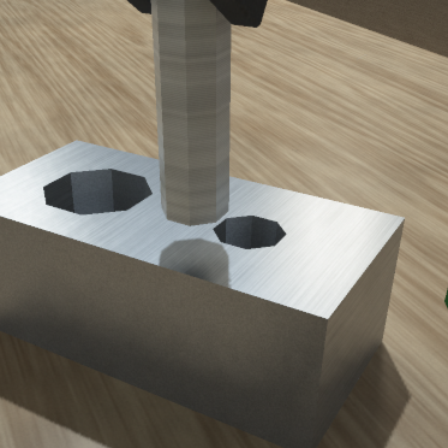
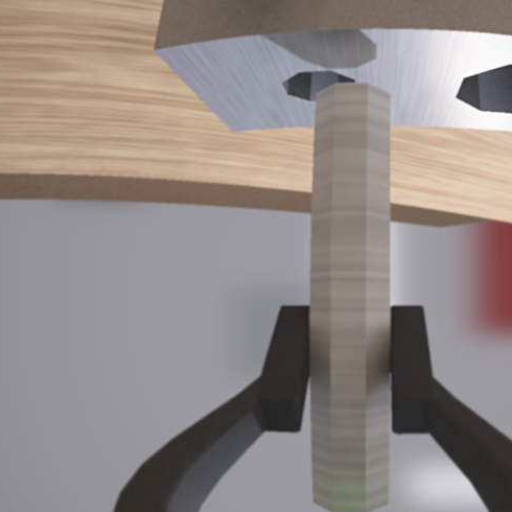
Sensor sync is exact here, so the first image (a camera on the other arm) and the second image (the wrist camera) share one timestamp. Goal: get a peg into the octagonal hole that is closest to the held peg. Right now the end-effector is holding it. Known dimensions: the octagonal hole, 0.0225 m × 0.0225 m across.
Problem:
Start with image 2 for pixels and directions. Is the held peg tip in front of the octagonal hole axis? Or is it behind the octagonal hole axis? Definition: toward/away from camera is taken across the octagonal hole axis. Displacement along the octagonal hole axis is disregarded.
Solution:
In front

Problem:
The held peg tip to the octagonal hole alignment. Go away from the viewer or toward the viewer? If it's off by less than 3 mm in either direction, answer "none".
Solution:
Away

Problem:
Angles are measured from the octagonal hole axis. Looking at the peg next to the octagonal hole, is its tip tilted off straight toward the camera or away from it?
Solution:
Its tip is tilted off away from the camera.

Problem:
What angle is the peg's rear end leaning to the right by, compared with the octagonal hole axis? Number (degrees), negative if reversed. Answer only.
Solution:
-1
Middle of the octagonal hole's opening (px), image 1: (249, 231)
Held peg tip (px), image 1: (194, 209)
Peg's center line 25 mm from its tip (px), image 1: (193, 132)
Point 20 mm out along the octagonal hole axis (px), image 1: (252, 174)
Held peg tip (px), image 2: (353, 99)
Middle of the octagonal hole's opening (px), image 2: (320, 87)
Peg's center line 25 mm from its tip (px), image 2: (351, 186)
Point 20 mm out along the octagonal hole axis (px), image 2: (318, 146)
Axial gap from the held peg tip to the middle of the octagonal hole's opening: 0.012 m
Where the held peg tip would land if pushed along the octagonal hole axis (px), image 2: (354, 62)
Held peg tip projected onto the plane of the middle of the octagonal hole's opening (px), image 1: (194, 242)
